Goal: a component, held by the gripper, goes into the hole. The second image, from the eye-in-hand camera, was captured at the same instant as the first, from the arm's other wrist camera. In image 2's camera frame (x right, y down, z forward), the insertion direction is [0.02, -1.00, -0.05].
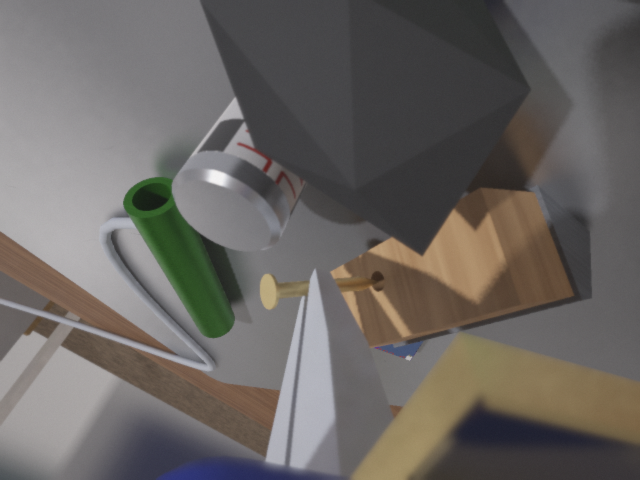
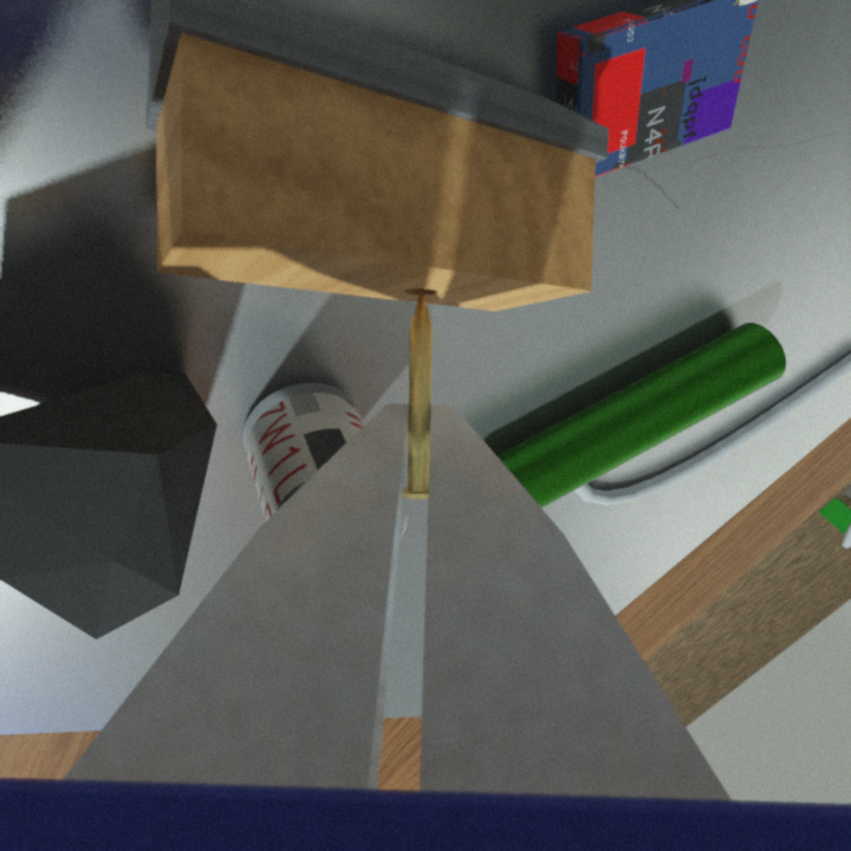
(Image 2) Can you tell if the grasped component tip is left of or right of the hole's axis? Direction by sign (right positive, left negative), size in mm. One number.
0

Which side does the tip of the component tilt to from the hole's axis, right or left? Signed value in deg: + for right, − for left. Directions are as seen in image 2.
0
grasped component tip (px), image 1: [377, 282]
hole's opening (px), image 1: [377, 281]
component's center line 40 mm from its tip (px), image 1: [272, 291]
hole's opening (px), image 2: [420, 291]
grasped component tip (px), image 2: [421, 292]
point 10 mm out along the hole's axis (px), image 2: [420, 341]
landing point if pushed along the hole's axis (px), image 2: [421, 291]
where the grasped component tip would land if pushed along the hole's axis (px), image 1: [377, 282]
